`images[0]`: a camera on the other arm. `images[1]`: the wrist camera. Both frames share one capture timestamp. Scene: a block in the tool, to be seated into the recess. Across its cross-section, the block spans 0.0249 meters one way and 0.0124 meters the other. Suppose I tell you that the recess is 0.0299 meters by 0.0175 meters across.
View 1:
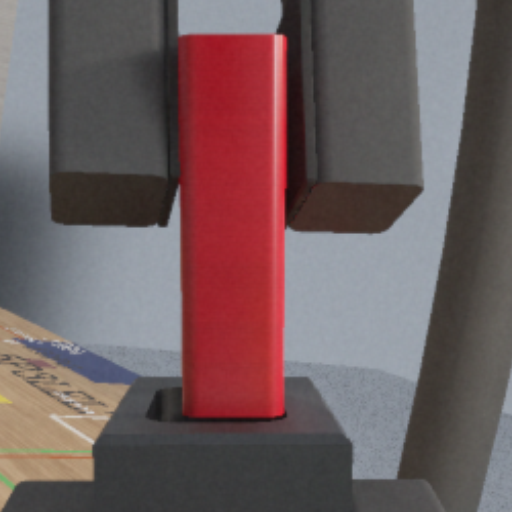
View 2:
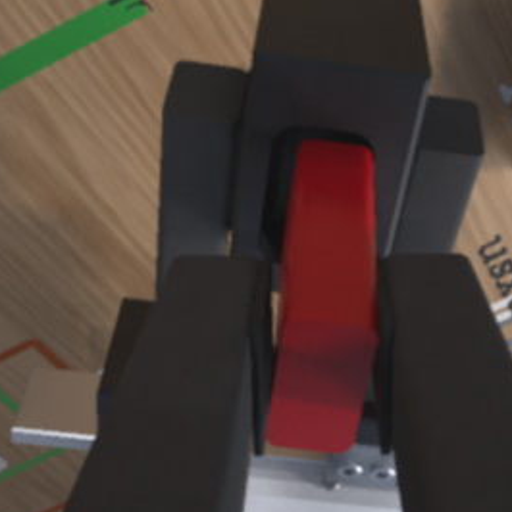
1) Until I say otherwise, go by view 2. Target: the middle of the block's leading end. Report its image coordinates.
[326, 202]
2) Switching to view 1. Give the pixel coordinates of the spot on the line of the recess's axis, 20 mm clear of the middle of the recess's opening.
[216, 249]
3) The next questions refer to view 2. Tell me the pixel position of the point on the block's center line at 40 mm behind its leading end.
[320, 370]
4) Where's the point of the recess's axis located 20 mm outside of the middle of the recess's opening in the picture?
[310, 275]
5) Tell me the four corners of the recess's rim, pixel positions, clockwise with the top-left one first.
[274, 121], [379, 135], [350, 273], [255, 261]
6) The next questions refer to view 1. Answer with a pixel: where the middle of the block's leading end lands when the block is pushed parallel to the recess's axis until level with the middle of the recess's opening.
[232, 402]
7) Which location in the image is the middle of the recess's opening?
[216, 402]
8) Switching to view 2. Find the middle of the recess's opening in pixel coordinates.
[314, 201]
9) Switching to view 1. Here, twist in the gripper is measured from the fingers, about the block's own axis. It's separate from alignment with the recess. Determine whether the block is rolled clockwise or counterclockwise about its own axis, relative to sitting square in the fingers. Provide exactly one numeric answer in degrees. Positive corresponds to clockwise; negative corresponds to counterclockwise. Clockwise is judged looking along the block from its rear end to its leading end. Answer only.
8
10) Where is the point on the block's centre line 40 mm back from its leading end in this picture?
[231, 85]
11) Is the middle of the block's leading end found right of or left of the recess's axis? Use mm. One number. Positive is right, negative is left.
2.0
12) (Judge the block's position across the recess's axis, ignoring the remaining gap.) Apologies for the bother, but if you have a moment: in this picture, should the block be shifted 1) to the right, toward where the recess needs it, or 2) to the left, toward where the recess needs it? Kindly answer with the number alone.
2
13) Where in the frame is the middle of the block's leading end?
[232, 401]
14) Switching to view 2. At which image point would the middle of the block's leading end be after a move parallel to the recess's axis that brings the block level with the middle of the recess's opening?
[326, 202]
